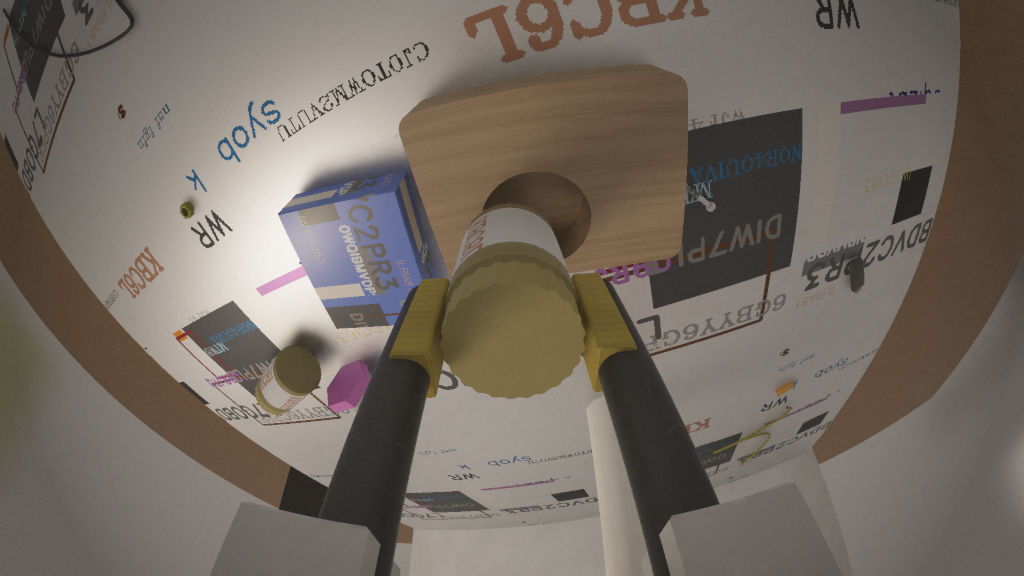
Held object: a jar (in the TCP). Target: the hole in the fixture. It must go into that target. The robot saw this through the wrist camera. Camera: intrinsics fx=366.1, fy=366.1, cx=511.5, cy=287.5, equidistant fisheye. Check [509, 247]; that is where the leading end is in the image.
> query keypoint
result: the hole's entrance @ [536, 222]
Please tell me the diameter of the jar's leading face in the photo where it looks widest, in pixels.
83 px

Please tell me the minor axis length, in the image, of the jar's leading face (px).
77 px

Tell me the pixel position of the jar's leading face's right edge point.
[550, 244]

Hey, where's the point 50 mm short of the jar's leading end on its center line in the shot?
[511, 308]

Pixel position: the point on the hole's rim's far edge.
[538, 266]

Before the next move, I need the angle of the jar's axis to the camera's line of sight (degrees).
21.2 degrees

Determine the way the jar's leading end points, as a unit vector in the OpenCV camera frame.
[-0.02, -0.46, 0.89]

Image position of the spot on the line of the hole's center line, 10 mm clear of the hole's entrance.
[538, 235]

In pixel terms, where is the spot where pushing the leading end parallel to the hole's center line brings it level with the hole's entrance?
[509, 237]

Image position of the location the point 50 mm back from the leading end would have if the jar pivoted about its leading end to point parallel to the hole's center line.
[510, 337]

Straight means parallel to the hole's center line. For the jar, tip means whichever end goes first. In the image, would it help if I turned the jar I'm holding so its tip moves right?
Yes

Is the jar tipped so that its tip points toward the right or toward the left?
Its tip points toward the left.

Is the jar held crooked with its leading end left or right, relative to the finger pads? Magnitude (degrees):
0.0 degrees

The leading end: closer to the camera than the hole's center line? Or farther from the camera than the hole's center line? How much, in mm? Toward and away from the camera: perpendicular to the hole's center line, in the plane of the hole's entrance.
farther, 6.8 mm

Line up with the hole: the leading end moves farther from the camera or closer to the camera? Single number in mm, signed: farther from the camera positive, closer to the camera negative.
-6.8

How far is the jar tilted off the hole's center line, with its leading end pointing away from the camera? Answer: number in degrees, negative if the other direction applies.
12.9

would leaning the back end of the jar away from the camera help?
yes
